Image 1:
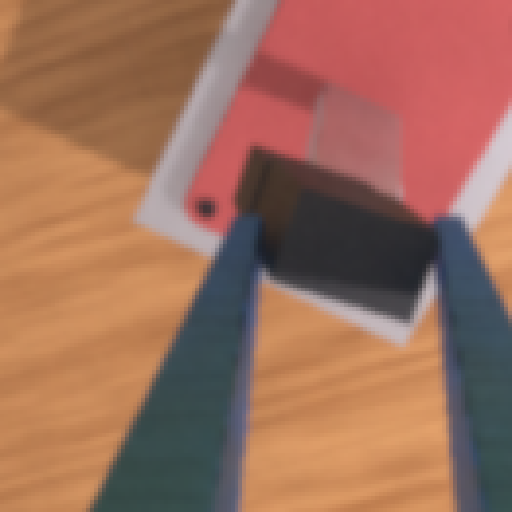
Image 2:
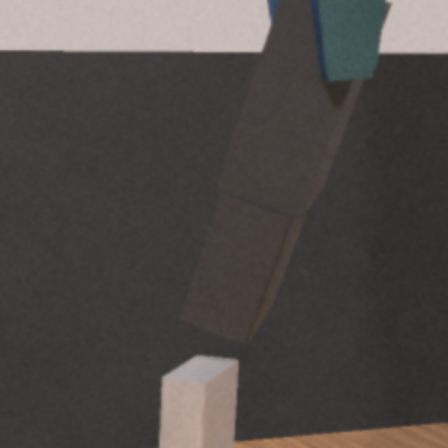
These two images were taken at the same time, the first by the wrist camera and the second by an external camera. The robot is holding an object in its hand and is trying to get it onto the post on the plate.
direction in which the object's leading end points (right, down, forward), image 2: [-0.23, 0.86, 0.46]
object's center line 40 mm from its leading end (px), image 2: [312, 72]
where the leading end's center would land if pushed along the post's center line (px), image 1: [304, 177]
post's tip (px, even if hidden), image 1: [349, 204]
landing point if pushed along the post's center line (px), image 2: [224, 357]

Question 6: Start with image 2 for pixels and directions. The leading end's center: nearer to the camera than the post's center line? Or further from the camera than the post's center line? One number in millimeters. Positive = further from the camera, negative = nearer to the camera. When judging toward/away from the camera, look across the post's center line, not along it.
9.1
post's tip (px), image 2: [201, 368]
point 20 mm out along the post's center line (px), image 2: [207, 241]

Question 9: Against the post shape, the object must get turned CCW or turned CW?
CW

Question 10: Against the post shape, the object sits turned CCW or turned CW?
CCW

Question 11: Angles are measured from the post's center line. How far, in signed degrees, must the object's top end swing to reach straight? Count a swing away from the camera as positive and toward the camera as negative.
+11°

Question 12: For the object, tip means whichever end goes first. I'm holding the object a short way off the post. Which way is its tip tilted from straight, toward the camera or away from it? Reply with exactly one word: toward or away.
away
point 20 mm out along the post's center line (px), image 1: [345, 252]
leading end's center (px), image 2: [227, 312]

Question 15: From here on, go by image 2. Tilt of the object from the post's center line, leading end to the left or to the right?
left

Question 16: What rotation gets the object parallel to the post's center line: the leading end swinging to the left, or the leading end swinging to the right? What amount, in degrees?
right, 15 degrees

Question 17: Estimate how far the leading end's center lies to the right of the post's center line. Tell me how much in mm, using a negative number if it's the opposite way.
3.6

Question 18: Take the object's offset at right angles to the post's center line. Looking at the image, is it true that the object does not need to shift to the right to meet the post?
Yes
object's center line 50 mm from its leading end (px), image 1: [356, 255]

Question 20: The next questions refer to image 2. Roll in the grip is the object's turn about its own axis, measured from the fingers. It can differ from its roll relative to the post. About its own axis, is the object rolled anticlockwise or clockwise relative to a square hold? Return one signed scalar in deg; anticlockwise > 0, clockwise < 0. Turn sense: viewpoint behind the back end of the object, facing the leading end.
-20
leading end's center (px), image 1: [301, 193]
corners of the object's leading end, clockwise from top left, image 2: [210, 281], [273, 304], [245, 346], [177, 320]
